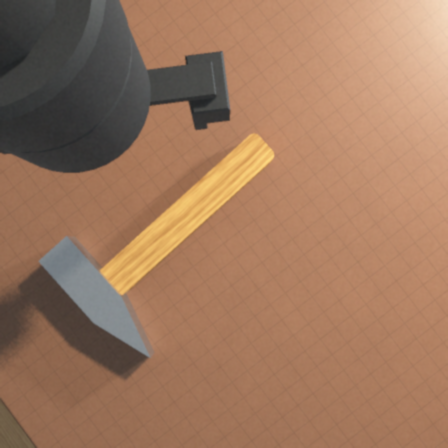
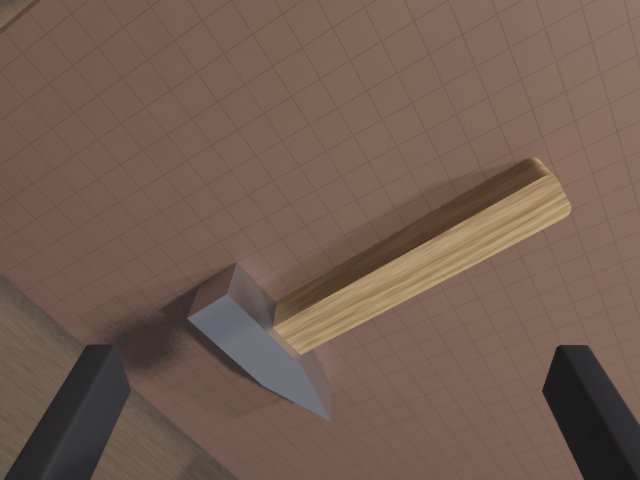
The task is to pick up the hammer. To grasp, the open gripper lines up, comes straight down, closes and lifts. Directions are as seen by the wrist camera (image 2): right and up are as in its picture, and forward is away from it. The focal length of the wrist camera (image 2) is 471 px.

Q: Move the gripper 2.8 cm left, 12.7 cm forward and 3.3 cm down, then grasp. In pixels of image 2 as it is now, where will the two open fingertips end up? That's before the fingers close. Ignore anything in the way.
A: (173, 366) and (369, 366)

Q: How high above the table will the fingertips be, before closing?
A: 3.0 cm

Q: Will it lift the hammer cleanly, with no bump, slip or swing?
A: No.
